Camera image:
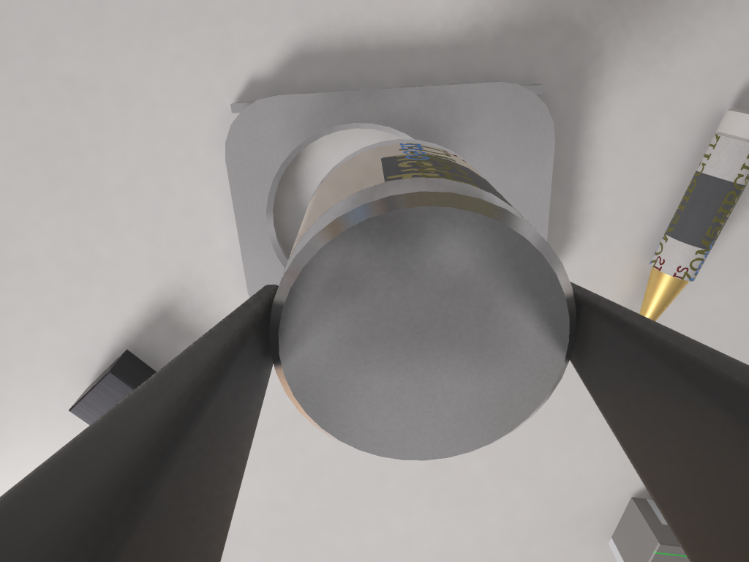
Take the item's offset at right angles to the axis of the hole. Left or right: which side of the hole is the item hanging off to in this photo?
right
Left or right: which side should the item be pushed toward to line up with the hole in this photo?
left
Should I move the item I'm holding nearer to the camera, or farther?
I should move it farther.
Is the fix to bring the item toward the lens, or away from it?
Away from the lens, 3.4 mm.
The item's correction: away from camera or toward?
Away from the camera.
